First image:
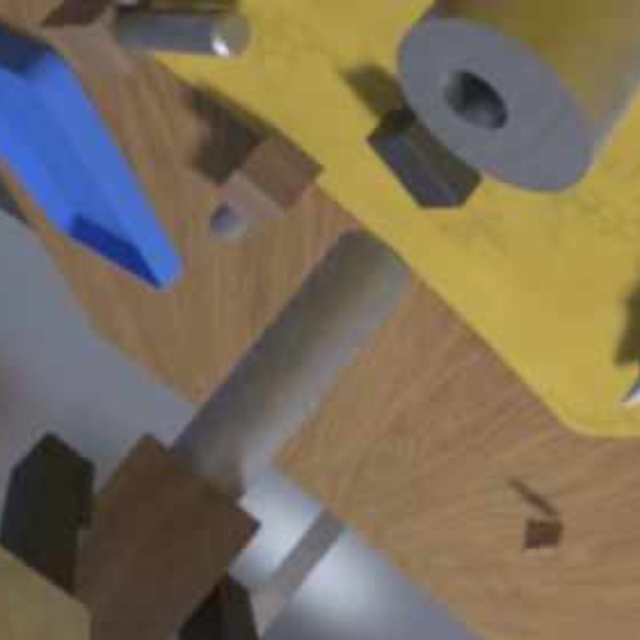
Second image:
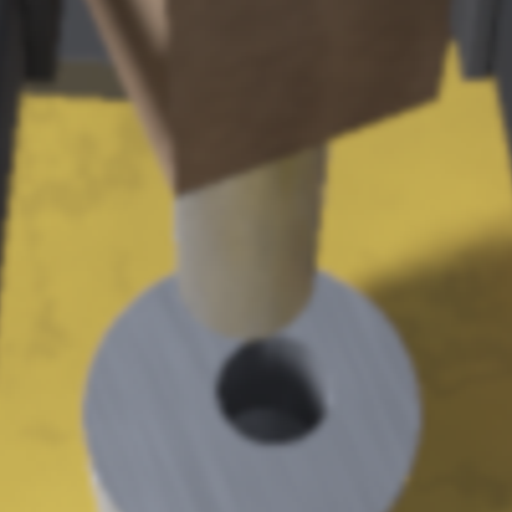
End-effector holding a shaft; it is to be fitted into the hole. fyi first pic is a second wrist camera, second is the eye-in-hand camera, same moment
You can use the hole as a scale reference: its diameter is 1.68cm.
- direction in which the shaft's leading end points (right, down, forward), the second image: [0.01, 0.57, 0.82]
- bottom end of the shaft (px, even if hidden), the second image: (246, 282)
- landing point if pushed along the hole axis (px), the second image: (238, 392)
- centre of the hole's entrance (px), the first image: (473, 99)
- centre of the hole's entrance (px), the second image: (274, 390)
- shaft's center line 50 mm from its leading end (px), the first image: (226, 447)
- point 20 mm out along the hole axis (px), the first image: (426, 158)

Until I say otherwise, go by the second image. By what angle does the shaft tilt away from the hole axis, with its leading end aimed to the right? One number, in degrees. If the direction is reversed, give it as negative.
1

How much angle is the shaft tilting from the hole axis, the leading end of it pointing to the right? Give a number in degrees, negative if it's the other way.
1
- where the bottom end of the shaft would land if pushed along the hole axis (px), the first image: (487, 117)
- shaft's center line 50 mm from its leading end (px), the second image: (252, 76)

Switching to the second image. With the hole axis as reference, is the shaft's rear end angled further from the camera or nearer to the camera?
further
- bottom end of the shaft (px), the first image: (381, 252)
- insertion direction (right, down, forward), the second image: [0.00, 0.54, 0.84]
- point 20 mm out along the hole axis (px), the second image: (280, 343)
